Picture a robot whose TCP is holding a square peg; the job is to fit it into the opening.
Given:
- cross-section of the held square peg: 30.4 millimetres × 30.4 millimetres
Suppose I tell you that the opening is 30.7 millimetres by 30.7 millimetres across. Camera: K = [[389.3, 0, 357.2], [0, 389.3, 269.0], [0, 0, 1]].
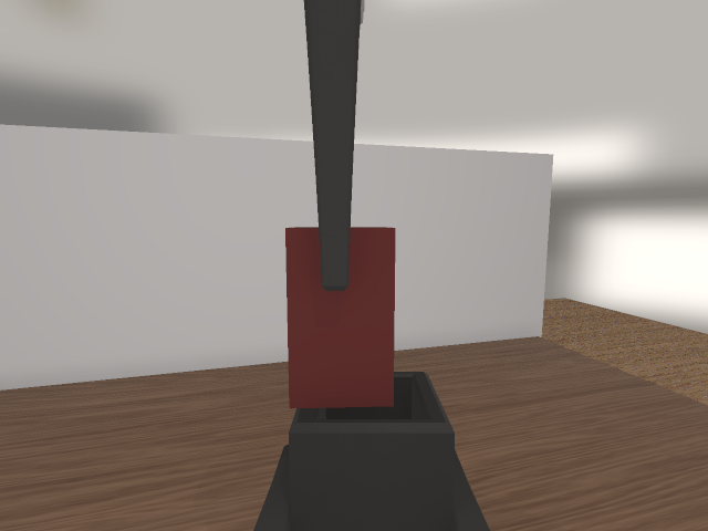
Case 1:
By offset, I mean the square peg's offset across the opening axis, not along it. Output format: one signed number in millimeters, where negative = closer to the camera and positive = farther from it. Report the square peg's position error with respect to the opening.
5.5
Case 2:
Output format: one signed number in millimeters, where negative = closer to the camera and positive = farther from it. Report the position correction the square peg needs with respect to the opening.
-5.5
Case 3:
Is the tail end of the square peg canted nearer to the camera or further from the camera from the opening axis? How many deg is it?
0 deg
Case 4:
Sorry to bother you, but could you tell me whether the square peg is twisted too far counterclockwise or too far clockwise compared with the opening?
Counterclockwise
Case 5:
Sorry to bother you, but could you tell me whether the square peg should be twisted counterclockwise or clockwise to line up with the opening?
Clockwise
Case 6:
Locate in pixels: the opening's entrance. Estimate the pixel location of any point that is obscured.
[370, 393]
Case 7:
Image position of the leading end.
[341, 385]
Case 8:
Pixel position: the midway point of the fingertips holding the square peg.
[335, 279]
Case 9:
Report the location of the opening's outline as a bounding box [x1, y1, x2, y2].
[316, 374, 427, 417]
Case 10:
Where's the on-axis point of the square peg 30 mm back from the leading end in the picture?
[341, 296]
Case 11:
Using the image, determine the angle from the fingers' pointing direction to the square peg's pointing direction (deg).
0 deg
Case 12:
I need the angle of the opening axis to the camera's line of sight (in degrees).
66 deg
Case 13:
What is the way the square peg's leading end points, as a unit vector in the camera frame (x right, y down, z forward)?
[0.00, 0.99, 0.12]
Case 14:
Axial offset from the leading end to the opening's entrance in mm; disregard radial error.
0.2 mm
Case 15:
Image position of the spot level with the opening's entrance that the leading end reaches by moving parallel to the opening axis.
[341, 386]
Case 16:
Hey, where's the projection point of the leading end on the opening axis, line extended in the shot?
[370, 392]
